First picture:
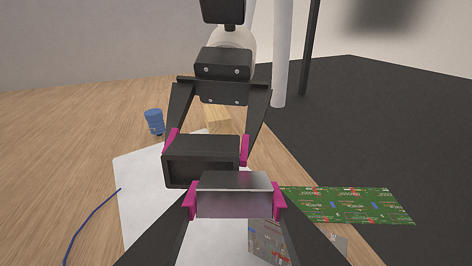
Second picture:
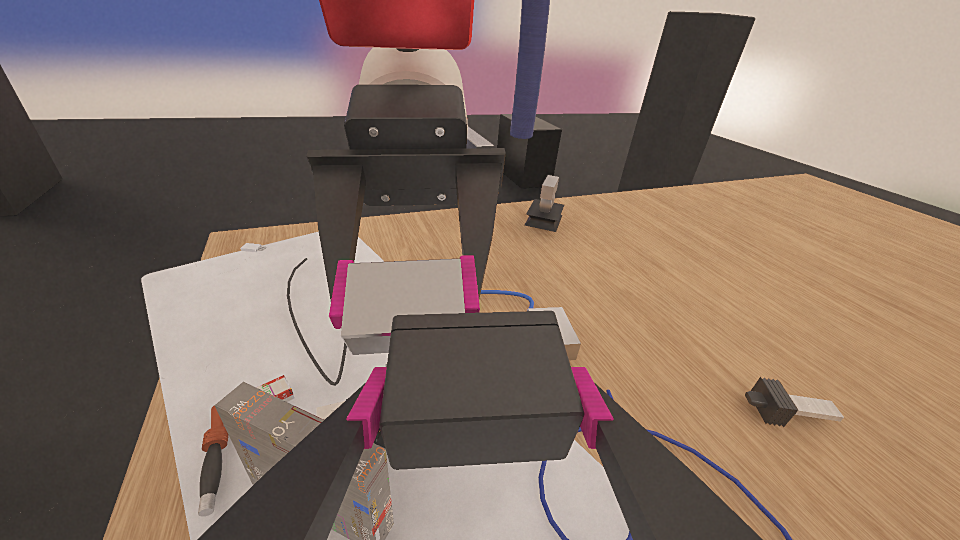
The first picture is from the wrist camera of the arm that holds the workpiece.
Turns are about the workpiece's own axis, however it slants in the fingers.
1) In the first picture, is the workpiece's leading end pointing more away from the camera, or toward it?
away
